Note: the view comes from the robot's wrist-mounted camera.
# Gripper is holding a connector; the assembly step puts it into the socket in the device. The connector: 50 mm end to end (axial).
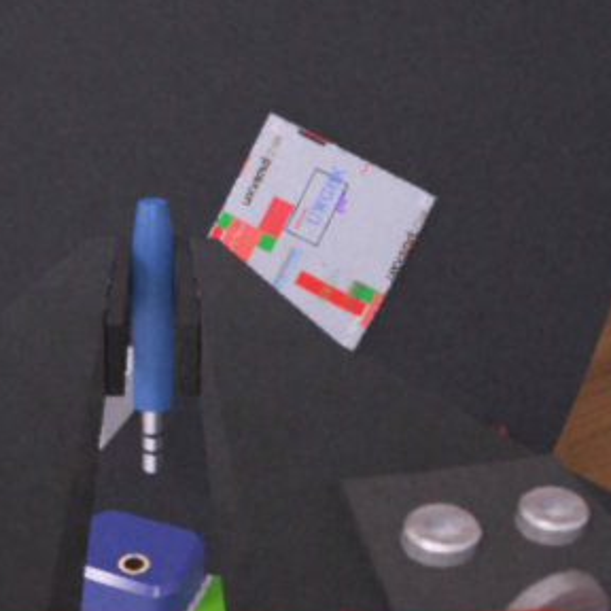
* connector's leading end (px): [152, 469]
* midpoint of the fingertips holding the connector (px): [152, 265]
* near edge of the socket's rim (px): [134, 570]
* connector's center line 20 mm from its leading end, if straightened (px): [152, 372]
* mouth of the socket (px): [134, 563]
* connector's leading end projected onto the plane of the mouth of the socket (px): [152, 564]
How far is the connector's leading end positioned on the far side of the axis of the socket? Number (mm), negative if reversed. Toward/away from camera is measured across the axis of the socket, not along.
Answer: -0.1
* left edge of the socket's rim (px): [123, 563]
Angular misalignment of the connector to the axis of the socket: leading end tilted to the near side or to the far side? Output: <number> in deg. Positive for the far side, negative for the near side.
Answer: 0
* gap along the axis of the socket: 23.6 mm
